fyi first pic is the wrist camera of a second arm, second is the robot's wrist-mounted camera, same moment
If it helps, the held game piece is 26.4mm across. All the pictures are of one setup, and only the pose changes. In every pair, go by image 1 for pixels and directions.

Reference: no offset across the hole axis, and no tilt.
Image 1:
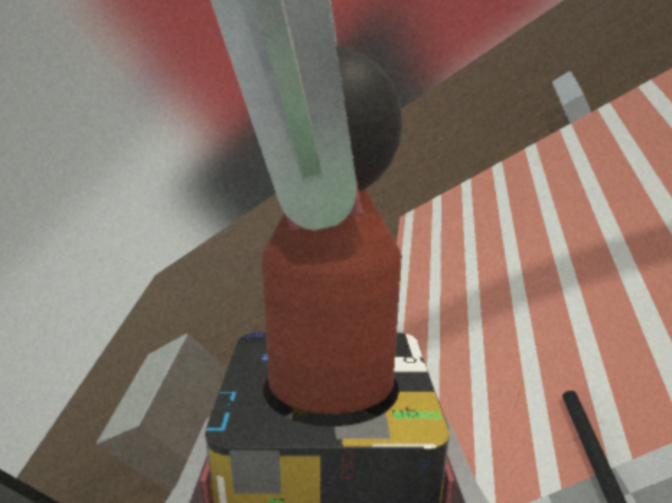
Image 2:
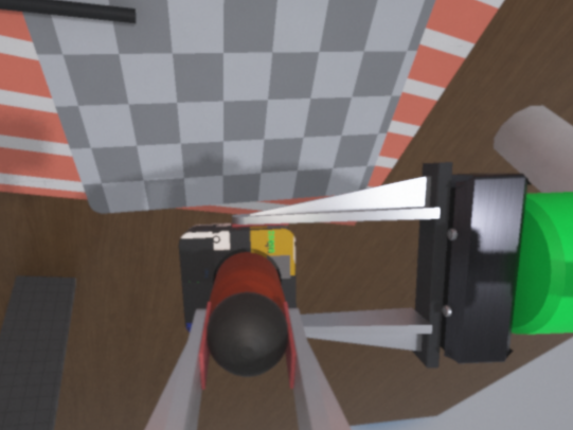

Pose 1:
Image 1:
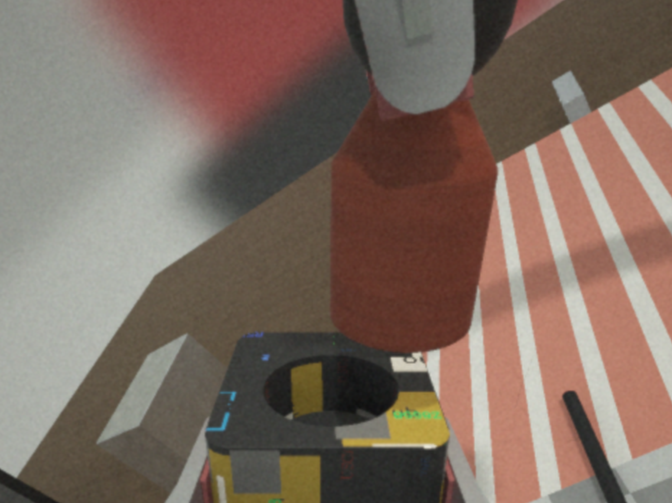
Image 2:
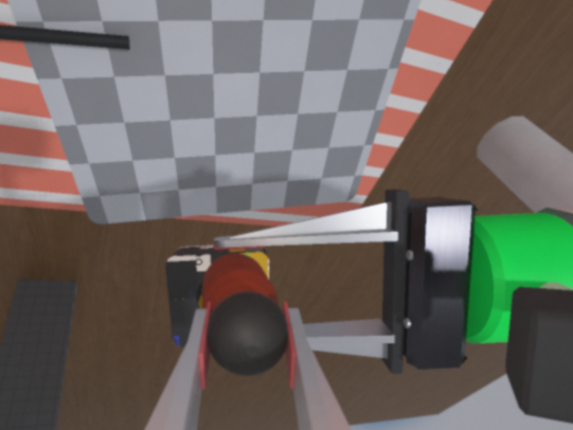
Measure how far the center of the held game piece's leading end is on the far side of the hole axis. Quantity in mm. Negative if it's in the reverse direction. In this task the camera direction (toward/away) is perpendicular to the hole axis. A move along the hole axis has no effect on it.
-3.9
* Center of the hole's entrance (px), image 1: (331, 386)
